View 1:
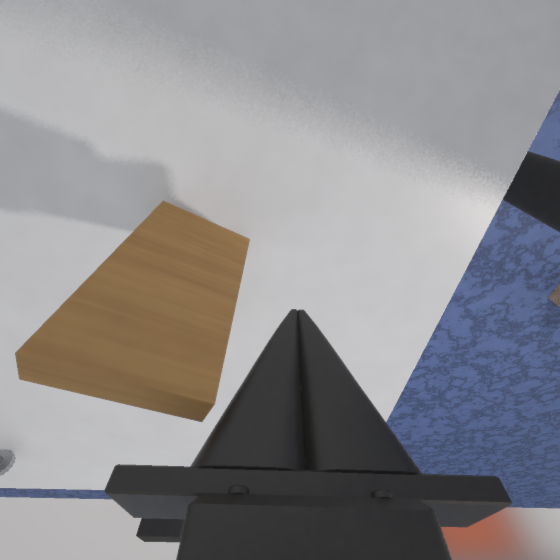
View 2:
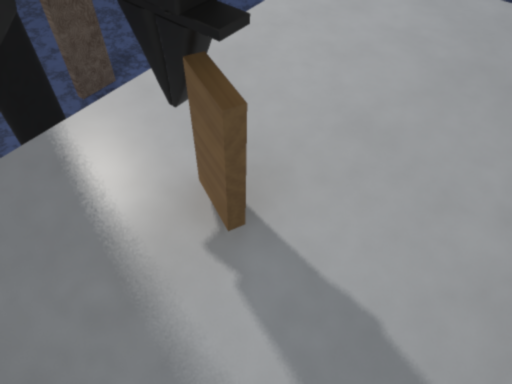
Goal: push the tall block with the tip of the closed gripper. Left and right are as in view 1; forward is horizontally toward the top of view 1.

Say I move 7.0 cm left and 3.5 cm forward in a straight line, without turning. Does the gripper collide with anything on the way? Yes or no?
Yes
